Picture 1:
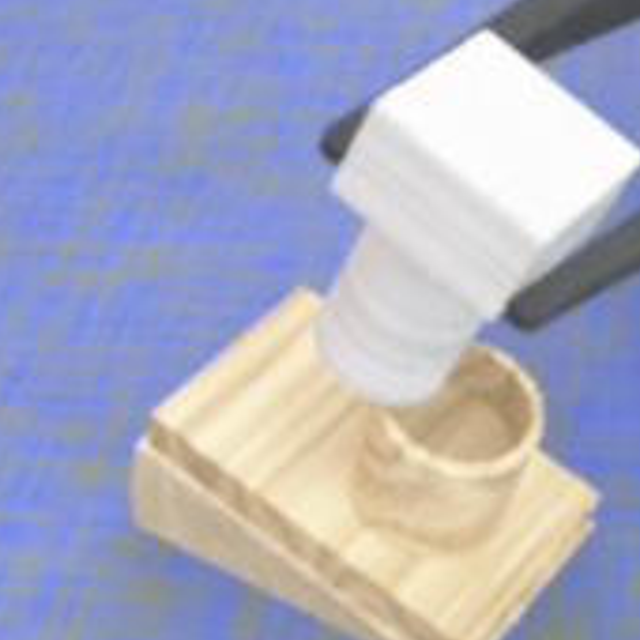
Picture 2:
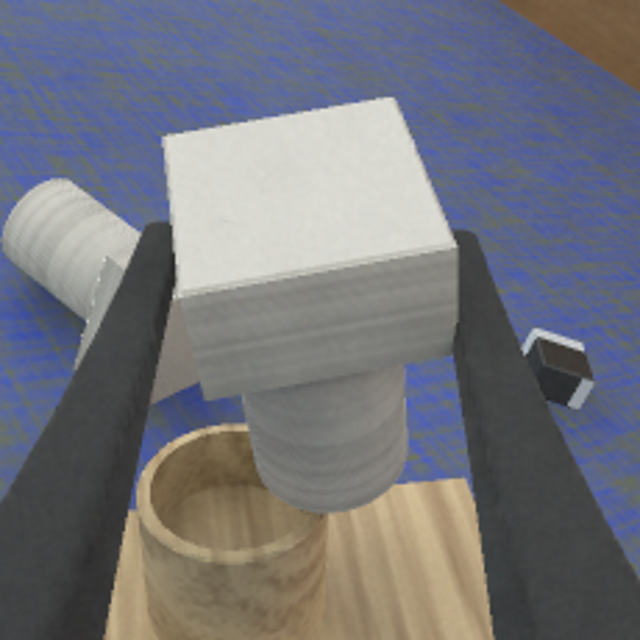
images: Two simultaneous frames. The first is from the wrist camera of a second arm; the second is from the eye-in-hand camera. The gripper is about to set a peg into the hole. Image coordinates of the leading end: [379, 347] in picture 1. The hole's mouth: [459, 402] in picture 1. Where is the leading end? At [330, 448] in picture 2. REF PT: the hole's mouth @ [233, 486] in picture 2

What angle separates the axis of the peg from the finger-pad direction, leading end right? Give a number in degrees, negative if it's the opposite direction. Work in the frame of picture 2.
6.5
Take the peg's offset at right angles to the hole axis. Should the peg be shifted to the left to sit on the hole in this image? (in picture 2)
Yes
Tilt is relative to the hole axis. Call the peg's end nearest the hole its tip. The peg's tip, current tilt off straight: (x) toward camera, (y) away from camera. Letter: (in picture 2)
y
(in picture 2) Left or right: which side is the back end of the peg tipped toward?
Left
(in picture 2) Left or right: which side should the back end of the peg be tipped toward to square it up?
Right
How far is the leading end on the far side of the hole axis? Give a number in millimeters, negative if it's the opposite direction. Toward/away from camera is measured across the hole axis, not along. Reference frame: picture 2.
4.9
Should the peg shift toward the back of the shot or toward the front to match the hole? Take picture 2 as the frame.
Toward the front
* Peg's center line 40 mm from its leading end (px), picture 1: [487, 173]
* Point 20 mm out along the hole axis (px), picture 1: [489, 320]
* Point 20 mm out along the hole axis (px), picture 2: [230, 378]
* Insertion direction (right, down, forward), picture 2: [-0.02, 0.83, 0.55]
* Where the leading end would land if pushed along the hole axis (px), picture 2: [330, 463]
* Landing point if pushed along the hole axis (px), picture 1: [375, 360]
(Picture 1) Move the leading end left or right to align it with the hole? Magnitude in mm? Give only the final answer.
Right, 14.7 mm
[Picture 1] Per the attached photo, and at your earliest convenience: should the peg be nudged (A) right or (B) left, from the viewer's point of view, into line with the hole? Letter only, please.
A
